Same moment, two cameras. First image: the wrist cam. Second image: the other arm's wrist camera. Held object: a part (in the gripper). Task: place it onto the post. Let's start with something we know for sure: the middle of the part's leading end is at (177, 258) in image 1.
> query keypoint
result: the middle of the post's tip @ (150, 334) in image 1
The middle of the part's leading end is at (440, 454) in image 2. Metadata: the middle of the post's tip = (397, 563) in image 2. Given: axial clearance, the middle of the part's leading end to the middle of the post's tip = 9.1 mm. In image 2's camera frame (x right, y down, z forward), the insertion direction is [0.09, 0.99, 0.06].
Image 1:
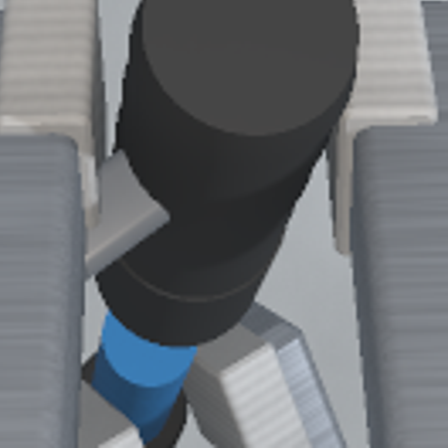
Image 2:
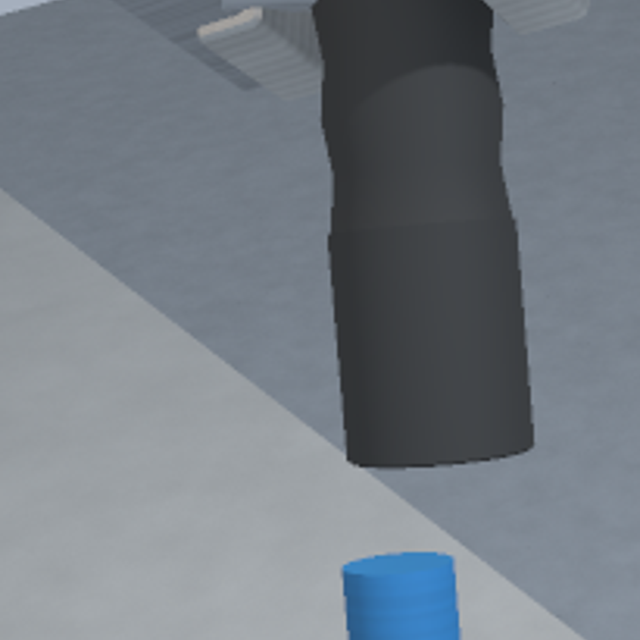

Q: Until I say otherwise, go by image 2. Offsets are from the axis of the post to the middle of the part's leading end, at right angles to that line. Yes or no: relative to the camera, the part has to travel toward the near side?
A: Yes
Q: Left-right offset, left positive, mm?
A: -4.8 mm
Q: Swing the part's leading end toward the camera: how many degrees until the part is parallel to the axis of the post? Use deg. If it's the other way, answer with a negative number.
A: 0
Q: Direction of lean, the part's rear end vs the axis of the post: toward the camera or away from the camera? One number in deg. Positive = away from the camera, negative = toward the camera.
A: 0
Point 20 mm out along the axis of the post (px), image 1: (163, 291)
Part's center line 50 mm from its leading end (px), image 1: (226, 105)
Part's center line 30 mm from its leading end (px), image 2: (413, 130)
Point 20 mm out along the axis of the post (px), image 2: (378, 343)
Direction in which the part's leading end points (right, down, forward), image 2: [0.09, 0.99, 0.06]
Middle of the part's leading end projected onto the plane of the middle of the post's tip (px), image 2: (448, 551)
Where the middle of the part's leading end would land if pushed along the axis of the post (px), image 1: (171, 278)
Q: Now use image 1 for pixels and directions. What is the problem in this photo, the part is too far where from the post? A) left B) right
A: B
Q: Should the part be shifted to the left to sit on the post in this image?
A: Yes
